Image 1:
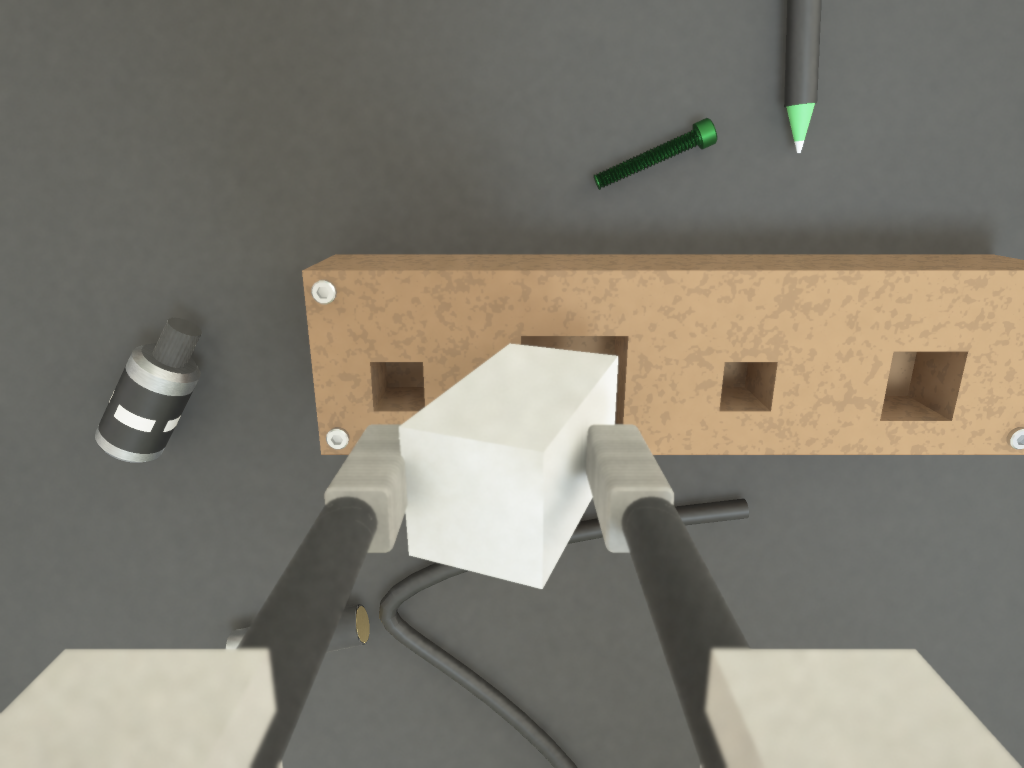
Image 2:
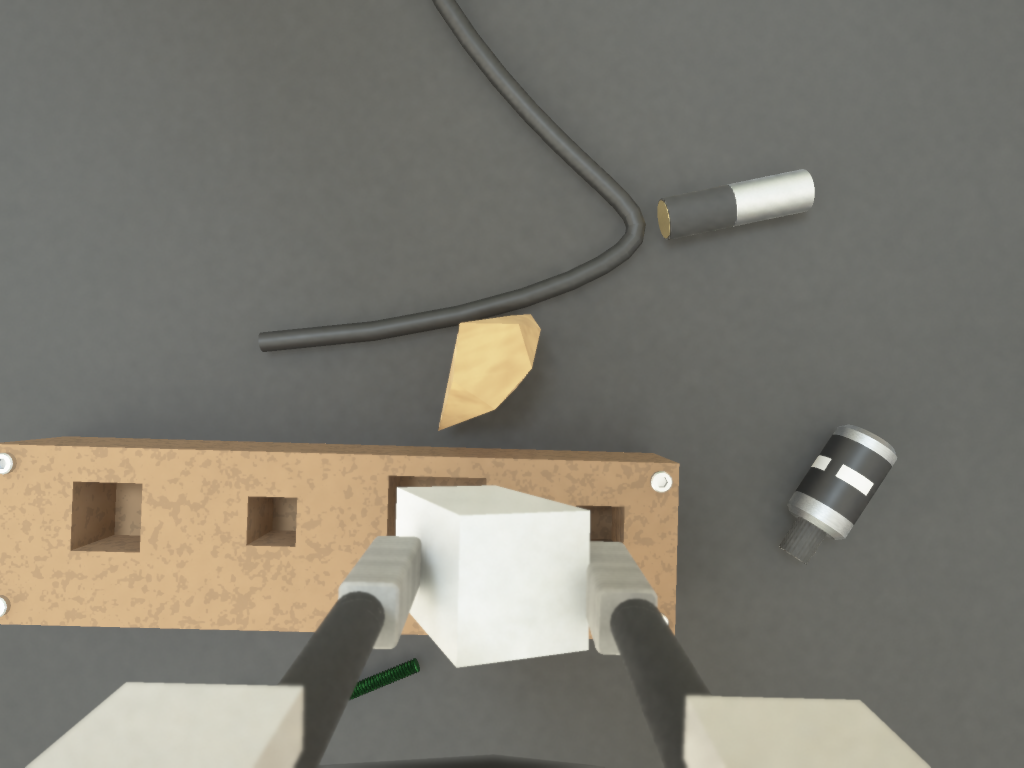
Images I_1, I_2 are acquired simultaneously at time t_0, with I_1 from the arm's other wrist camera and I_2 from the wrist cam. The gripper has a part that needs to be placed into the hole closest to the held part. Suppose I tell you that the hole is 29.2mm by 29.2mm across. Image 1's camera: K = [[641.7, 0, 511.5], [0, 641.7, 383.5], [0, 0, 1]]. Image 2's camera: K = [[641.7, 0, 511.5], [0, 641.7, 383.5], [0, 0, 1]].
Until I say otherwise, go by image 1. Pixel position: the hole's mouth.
(573, 387)
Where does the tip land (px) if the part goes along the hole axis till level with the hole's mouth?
(557, 385)
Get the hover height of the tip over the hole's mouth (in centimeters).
1.33 cm
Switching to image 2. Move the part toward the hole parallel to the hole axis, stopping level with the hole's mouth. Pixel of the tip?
(450, 528)
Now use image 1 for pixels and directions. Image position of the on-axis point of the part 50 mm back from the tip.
(480, 496)
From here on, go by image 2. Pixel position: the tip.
(446, 538)
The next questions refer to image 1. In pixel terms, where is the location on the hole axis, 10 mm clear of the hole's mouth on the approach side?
(576, 399)
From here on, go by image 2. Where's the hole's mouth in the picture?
(436, 526)
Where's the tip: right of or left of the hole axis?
right
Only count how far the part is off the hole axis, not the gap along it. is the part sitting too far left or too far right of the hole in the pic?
too far right
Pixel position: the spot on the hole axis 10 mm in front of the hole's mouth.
(432, 533)
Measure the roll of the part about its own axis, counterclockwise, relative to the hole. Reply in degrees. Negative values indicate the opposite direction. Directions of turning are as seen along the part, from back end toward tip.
0
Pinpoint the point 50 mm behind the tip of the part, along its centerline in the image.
(517, 580)
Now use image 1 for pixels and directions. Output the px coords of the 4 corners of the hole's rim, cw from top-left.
(520, 336), (628, 336), (622, 435), (520, 435)
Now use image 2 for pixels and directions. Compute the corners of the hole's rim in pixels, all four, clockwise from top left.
(388, 475), (486, 478), (483, 576), (385, 573)
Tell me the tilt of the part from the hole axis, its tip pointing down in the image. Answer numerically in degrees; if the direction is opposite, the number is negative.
2
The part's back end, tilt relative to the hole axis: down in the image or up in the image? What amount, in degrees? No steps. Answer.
up, 2°
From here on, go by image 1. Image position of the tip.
(561, 401)
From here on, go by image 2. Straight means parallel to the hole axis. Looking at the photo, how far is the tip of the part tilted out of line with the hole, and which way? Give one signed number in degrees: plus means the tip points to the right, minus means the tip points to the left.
-22°
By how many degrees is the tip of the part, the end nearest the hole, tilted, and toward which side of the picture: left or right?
22° to the left
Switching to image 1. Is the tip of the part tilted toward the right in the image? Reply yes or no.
yes
